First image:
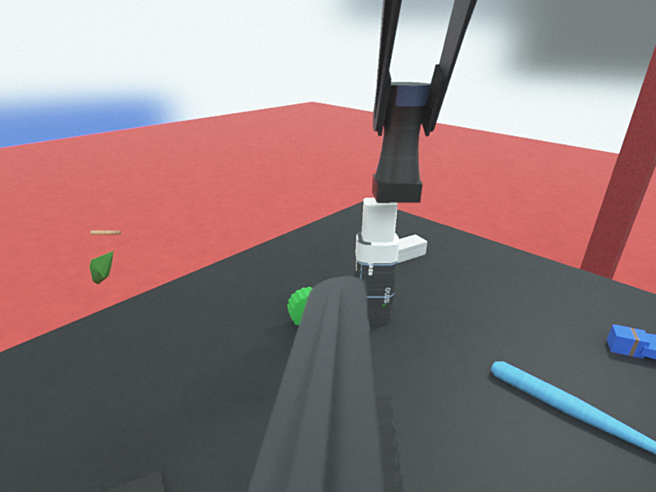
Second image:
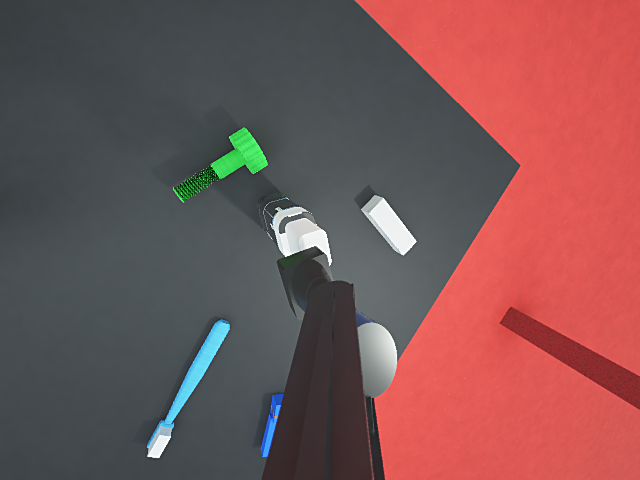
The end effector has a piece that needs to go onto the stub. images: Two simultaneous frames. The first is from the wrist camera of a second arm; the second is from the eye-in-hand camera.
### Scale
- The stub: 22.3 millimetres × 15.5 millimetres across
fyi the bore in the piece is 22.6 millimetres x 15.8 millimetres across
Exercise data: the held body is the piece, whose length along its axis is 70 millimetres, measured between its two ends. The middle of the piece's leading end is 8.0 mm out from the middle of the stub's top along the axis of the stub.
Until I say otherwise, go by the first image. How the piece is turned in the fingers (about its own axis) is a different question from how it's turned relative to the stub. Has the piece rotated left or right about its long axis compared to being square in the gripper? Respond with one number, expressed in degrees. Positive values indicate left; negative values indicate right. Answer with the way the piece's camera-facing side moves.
0.0
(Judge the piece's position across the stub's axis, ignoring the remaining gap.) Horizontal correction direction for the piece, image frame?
left
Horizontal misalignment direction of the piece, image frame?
right
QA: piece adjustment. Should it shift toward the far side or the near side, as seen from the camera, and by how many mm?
Far side, 9.3 mm
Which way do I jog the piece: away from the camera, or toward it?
away
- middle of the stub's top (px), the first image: [380, 202]
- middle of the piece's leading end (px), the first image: [395, 197]
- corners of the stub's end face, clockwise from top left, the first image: [363, 197], [394, 198], [398, 206], [365, 206]
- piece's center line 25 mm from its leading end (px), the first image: [399, 159]
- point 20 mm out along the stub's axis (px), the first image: [382, 174]
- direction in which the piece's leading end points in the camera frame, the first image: [-0.02, 0.89, 0.46]
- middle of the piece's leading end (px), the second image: [303, 277]
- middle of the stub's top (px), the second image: [315, 251]
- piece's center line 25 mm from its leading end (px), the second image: [321, 299]
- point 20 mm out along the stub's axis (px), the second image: [329, 265]
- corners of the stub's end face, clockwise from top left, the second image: [297, 236], [325, 228], [332, 266], [305, 275]
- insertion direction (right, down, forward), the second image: [-0.35, -0.29, 0.89]
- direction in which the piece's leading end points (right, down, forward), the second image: [-0.35, -0.29, 0.89]
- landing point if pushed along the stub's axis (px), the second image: [299, 271]
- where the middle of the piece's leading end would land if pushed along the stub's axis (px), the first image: [394, 208]
